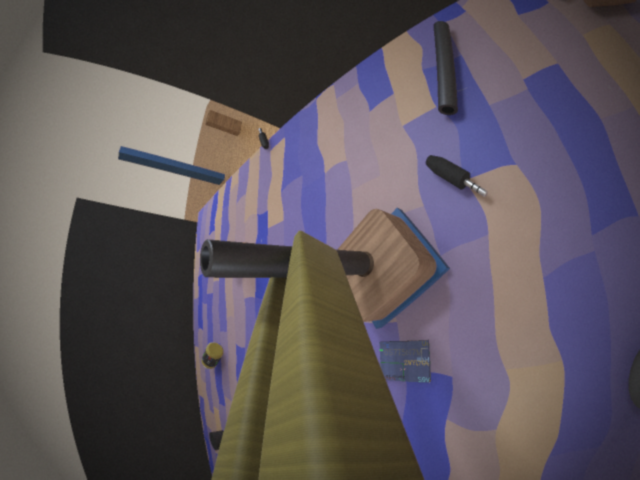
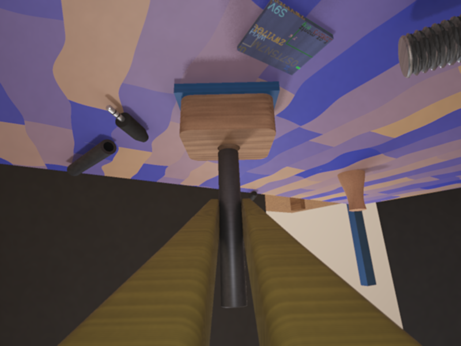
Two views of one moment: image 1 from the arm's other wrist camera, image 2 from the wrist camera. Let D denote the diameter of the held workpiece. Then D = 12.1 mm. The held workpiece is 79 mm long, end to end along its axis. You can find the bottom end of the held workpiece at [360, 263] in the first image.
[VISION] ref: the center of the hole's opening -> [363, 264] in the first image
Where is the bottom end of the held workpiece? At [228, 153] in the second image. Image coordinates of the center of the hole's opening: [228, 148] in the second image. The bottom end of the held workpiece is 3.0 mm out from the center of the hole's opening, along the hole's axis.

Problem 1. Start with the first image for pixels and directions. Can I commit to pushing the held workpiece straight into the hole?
No. Swing the held workpiece's back end 4 deg up in the image and 3 deg away from the camera, pivoting on its tip. Then slide it straight in.
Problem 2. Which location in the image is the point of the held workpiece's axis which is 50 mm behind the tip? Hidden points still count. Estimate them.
[279, 261]
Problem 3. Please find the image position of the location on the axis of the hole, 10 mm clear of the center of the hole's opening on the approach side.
[350, 262]
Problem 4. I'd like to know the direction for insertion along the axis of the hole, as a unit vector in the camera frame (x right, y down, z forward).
[0.73, 0.16, 0.66]
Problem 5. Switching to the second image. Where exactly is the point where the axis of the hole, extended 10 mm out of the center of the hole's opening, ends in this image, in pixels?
[229, 164]
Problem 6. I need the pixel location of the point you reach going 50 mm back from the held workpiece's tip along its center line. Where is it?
[231, 240]
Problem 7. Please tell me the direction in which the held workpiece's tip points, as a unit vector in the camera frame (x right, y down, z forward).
[-0.04, -0.92, 0.39]
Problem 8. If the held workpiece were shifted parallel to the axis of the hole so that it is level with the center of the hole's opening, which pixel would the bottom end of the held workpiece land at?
[228, 148]
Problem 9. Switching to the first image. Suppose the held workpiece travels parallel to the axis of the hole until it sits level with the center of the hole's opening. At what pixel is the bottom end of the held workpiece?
[364, 263]
